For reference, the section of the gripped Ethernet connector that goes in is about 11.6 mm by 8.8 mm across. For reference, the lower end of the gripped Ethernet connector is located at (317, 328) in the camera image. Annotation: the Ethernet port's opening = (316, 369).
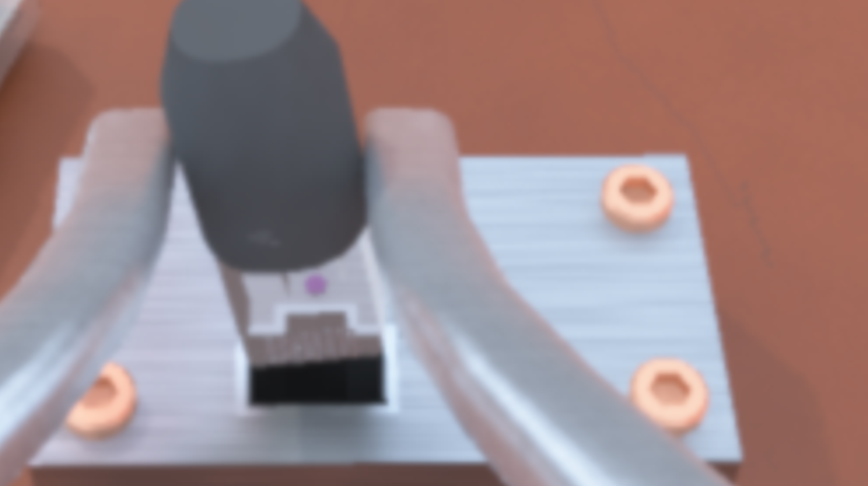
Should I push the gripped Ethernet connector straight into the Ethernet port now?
No. Swing the gripped Ethernet connector's rear end 9° right and 4° toward the camera, pivoting on its leading end. Then push it straight in.
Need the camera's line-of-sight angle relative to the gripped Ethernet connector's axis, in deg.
37°
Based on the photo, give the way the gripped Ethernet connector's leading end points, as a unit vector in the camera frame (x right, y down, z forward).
[0.16, 0.75, 0.64]
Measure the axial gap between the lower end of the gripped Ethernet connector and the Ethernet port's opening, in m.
0.007 m
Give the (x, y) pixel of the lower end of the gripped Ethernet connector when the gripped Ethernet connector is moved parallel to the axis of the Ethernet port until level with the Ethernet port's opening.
(316, 370)
